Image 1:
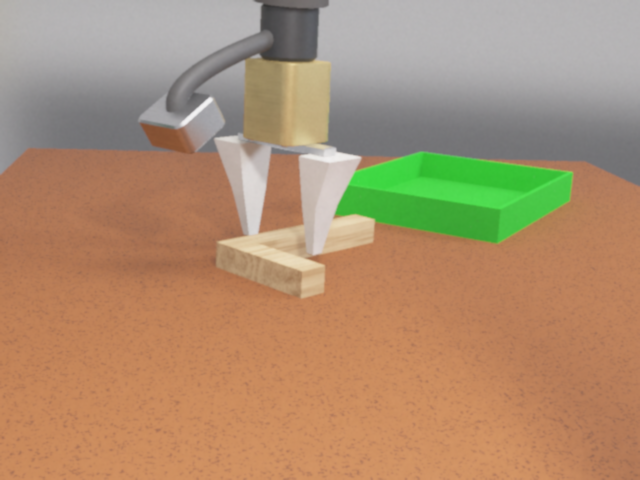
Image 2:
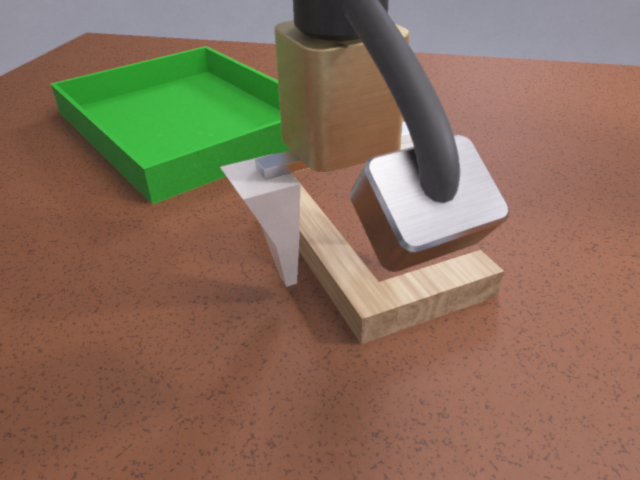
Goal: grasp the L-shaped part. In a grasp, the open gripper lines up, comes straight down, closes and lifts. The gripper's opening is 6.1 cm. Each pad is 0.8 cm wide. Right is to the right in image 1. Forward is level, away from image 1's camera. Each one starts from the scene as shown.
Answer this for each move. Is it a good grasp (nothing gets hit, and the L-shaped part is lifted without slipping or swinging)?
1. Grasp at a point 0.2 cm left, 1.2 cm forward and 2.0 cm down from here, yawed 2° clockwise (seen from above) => No
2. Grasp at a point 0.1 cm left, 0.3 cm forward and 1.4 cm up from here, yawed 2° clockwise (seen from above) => No
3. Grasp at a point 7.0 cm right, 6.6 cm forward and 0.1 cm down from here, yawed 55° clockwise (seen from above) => No
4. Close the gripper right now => Yes
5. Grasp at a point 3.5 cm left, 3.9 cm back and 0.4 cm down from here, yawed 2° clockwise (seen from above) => No
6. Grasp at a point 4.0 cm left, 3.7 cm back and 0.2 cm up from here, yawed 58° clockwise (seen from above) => No
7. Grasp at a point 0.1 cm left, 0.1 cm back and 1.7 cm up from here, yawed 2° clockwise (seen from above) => No
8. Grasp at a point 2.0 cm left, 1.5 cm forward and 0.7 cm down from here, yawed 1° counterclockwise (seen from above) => No
